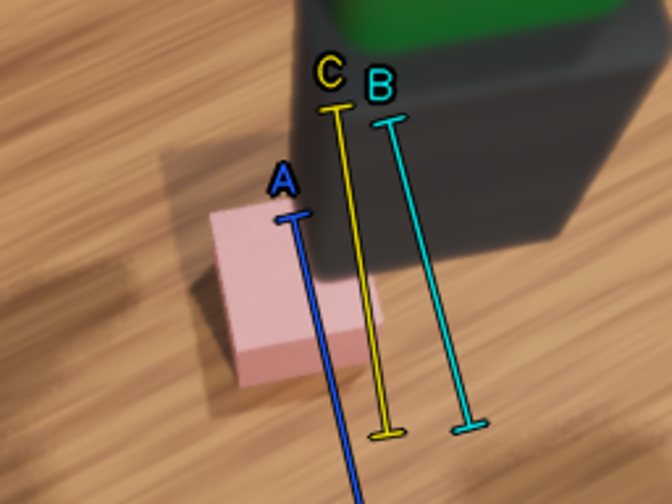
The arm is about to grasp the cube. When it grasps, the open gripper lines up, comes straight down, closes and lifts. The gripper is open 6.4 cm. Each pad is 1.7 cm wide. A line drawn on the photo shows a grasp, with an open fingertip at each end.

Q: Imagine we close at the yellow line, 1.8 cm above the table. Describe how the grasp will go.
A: It's held firmly, and lifts cleanly.
